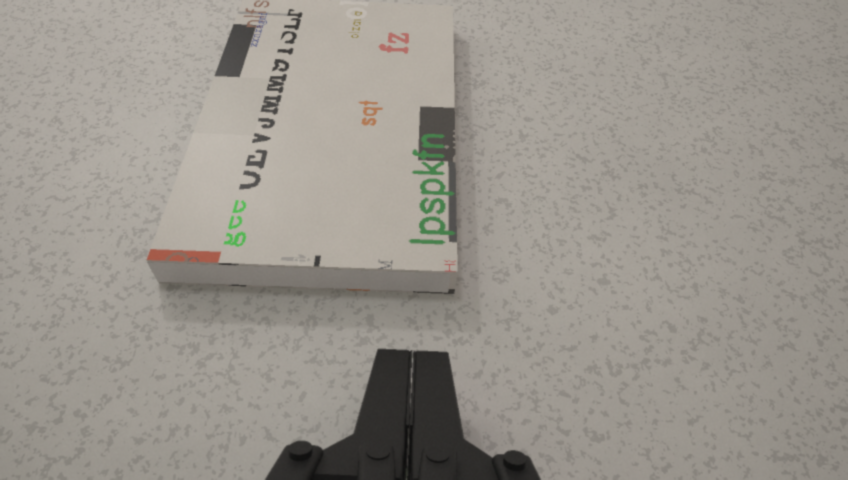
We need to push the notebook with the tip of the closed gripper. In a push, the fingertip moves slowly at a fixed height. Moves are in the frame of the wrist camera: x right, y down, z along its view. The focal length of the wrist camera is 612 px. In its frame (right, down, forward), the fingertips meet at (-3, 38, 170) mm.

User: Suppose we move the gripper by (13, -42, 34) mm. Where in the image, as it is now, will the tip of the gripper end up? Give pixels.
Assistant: (453, 226)

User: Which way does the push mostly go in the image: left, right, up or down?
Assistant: up

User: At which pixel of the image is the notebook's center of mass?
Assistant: (331, 120)

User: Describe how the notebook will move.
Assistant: It slides, and turns counterclockwise by about 10° (seen from above).

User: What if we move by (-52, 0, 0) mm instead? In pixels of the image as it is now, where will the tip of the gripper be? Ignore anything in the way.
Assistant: (225, 376)

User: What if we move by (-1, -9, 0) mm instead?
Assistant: (407, 343)

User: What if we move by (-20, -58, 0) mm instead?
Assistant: (340, 166)
